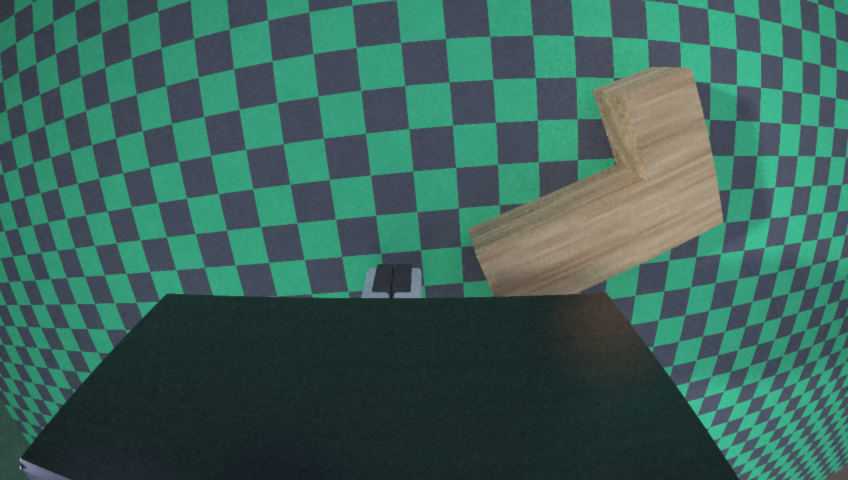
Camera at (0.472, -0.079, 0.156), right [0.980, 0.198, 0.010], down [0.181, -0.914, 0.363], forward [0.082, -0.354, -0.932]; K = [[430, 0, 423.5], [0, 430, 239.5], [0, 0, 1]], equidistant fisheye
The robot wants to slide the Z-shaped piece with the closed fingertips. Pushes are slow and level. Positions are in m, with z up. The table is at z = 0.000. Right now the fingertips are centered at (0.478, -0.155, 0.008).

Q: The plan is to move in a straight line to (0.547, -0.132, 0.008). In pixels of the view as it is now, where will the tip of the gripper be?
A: (579, 260)

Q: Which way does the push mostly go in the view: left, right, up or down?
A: right

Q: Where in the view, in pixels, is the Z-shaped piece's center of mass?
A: (600, 225)

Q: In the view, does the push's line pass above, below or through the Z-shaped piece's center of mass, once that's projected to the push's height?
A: Below it

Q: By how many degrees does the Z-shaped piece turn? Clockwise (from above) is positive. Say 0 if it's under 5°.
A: -14

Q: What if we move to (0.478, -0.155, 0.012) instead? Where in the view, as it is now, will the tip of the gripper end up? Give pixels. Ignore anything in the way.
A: (394, 287)

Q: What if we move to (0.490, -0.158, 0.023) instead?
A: (425, 316)

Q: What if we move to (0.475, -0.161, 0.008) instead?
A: (385, 294)

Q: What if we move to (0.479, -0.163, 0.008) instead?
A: (392, 302)
